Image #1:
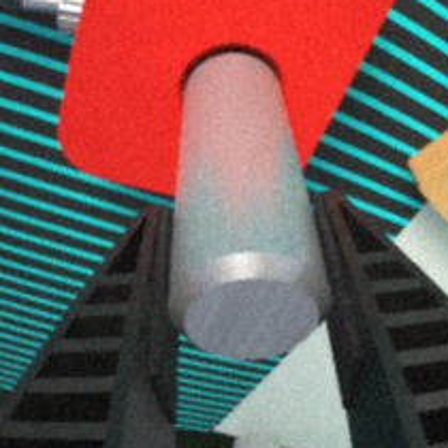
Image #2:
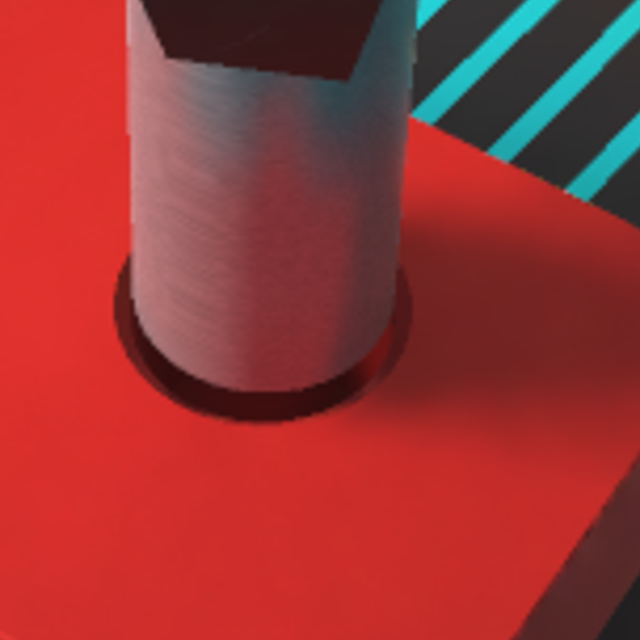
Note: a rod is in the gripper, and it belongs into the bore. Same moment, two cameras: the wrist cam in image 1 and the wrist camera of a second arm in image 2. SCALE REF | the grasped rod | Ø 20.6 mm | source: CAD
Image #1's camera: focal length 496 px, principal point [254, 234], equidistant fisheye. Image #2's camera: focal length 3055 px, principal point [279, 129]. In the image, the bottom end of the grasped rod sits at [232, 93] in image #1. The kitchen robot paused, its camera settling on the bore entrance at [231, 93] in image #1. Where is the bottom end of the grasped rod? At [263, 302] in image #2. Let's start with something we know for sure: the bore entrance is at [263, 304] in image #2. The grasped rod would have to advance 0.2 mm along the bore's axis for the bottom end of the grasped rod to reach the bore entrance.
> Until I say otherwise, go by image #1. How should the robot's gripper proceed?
It's lined up and straight, so guide it straight in.
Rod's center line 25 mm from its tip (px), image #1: [237, 156]
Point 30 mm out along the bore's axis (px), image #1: [238, 172]
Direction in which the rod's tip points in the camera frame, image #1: [-0.07, -0.68, 0.73]
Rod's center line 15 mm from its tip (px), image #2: [267, 179]
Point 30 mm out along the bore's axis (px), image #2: [272, 48]
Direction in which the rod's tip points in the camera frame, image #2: [-0.02, 0.66, 0.75]
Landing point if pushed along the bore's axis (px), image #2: [263, 303]
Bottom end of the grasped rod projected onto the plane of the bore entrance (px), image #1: [232, 92]
